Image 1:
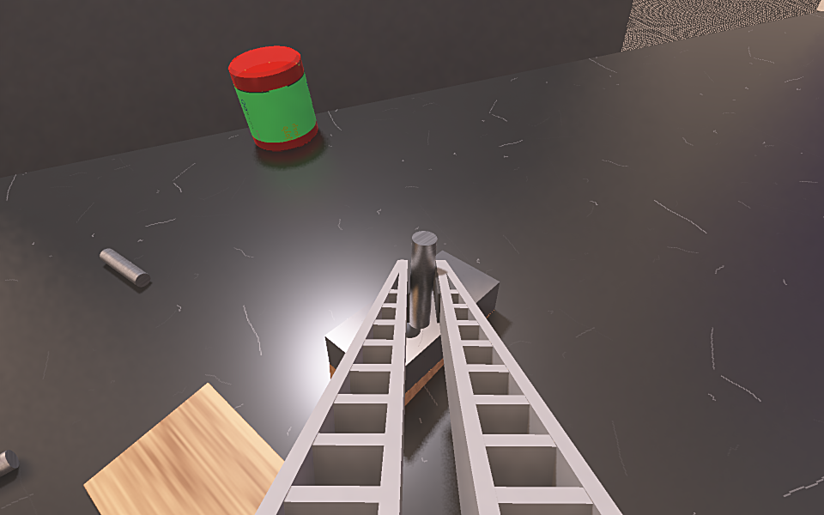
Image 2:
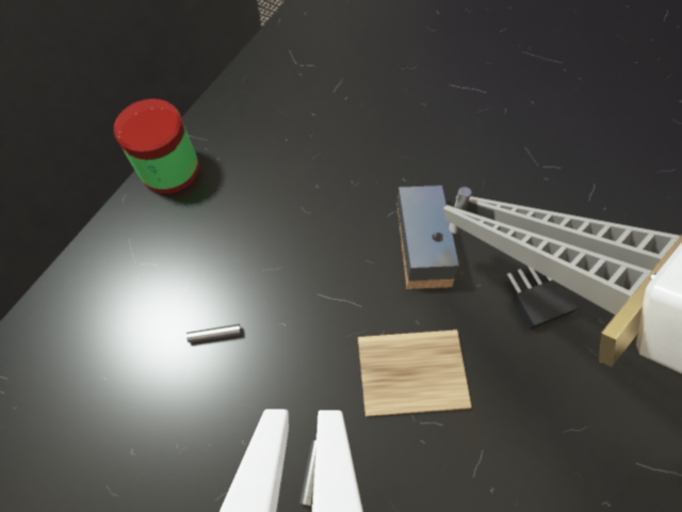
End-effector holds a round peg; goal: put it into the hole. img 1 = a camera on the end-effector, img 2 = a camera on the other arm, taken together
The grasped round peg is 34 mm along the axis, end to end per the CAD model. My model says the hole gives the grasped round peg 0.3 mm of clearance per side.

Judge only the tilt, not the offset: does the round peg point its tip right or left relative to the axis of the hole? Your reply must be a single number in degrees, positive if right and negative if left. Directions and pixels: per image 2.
1.2

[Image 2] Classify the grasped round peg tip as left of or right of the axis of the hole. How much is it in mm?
9.0 mm right

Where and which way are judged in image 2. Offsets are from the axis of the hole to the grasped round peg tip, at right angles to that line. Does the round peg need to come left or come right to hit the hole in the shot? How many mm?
Left, 9.0 mm

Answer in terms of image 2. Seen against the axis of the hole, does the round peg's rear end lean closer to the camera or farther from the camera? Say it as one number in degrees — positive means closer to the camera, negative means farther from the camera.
-1.9

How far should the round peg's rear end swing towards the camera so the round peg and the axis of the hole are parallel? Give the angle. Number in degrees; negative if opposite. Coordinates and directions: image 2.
1.9

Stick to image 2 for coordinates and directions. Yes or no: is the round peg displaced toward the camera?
Yes
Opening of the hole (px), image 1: x=409, y=329
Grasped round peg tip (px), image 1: x=419, y=321
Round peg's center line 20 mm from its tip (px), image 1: x=422, y=275
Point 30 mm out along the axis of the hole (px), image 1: x=411, y=269
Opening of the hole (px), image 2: x=438, y=237
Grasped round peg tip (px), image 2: x=455, y=228
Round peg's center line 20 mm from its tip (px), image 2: x=460, y=208
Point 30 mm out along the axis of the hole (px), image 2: x=445, y=208
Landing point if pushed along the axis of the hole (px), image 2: x=451, y=241
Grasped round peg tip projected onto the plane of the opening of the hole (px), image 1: x=418, y=348

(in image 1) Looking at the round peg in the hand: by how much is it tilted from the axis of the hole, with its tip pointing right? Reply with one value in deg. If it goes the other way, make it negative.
-1.1
